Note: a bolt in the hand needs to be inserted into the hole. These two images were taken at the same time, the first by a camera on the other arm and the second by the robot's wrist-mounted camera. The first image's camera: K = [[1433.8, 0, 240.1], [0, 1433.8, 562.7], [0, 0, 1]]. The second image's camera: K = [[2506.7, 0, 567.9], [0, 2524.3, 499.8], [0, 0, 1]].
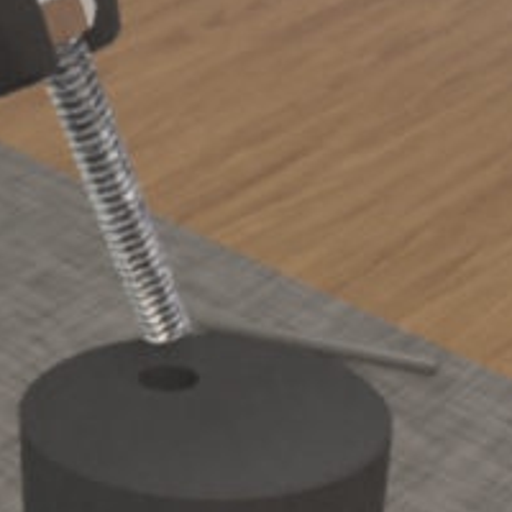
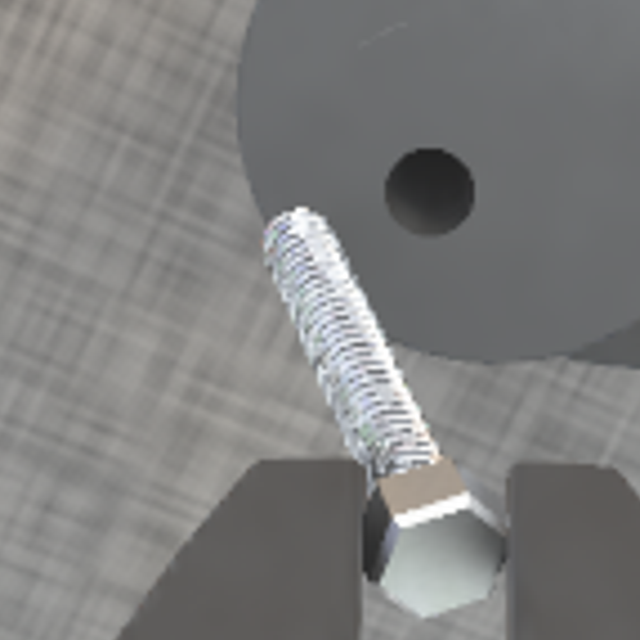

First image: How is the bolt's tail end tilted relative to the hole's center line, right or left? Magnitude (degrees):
19° left
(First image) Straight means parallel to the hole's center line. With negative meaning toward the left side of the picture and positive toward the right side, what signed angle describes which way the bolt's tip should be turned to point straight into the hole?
-19°
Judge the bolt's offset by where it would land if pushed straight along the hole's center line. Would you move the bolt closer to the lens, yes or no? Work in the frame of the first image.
Yes
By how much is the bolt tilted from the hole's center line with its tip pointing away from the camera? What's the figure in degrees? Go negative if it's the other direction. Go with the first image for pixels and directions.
11
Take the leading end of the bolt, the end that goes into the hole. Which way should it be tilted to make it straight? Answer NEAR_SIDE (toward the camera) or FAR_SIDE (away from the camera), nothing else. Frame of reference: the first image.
NEAR_SIDE
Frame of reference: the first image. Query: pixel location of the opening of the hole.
(167, 378)
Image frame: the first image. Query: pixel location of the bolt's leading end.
(167, 331)
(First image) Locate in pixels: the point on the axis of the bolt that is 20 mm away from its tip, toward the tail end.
(102, 161)
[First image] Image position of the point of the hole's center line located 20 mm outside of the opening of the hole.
(171, 176)
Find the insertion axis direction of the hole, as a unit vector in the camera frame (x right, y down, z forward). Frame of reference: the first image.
[-0.04, 0.85, 0.52]
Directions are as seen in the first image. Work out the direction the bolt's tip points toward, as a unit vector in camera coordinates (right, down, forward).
[0.27, 0.70, 0.66]
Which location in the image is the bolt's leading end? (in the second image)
(296, 238)
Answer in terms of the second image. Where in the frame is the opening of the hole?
(429, 192)
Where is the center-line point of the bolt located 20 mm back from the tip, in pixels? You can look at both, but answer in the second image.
(368, 396)
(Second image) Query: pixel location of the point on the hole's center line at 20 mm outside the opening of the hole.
(426, 274)
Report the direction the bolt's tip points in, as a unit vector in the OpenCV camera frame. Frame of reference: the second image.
[-0.31, -0.57, 0.76]
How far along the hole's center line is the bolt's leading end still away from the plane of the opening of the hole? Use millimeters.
1 mm
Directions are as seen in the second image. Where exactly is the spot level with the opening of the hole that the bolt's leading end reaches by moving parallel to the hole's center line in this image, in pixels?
(297, 235)
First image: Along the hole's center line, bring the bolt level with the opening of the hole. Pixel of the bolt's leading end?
(167, 339)
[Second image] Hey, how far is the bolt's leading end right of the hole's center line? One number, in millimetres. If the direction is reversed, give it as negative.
-9
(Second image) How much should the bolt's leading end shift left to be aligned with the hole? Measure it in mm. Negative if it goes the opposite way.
-9
